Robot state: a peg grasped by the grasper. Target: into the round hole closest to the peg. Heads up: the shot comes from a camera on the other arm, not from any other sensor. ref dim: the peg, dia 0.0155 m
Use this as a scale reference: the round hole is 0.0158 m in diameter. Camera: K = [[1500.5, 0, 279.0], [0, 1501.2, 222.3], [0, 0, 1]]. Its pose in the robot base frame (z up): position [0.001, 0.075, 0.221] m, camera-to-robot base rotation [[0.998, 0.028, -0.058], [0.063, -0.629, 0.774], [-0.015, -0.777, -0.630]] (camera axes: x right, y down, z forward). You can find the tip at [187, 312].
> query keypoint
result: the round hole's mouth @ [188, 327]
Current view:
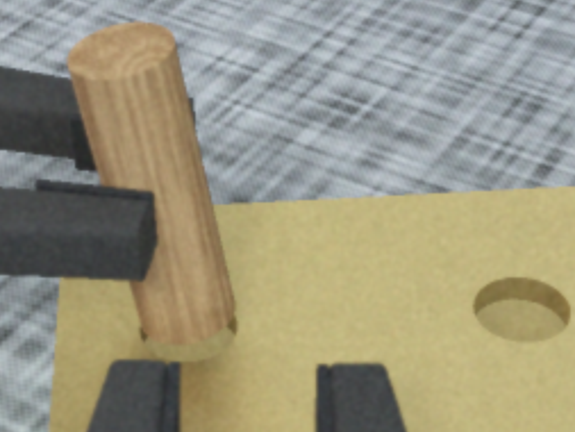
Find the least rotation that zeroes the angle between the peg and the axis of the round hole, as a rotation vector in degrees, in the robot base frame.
[2, 8, 0]
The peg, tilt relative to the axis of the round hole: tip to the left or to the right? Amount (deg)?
right, 8 degrees
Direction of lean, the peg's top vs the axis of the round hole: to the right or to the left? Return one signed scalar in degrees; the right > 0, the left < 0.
-8
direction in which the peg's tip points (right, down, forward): [0.16, 0.79, 0.59]
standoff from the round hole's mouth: 3.3 mm
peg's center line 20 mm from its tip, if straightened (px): [180, 214]
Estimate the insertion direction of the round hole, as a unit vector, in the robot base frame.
[0.00, 0.00, -1.00]
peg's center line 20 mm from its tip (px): [162, 213]
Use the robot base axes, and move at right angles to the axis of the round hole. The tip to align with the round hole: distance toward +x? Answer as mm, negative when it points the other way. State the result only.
0.0
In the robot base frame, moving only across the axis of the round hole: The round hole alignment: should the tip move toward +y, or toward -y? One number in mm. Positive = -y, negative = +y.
0.1
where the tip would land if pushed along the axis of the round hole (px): [188, 327]
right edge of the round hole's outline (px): [237, 323]
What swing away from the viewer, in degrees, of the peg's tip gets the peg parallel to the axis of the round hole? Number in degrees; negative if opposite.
3
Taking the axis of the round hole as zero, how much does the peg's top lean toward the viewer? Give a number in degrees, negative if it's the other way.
-3
